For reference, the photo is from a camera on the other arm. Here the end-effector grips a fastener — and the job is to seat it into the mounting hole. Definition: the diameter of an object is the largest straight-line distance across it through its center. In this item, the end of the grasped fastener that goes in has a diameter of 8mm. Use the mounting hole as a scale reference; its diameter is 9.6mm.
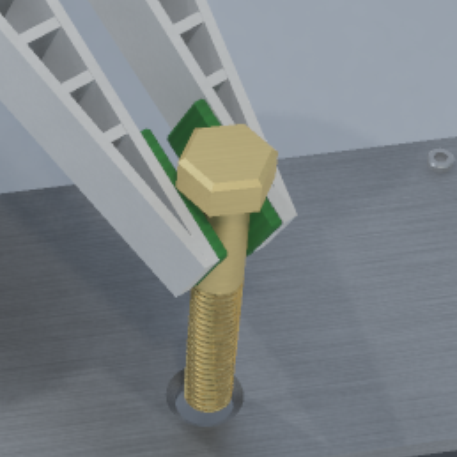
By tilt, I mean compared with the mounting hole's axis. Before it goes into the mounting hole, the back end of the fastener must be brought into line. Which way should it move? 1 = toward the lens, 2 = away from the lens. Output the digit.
1
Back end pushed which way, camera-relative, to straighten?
Toward the camera.
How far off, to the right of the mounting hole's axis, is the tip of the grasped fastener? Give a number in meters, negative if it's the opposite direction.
0.000
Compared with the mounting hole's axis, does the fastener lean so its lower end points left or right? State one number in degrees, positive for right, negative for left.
-1
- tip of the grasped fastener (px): (207, 394)
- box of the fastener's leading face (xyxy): [184, 376, 231, 413]
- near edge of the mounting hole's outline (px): (203, 419)
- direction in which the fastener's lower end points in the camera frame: [-0.03, 0.59, 0.81]
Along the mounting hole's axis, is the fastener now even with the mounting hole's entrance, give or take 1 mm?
yes
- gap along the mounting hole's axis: 0.000 m
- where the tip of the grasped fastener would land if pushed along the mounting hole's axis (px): (207, 395)
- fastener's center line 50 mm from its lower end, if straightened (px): (219, 185)
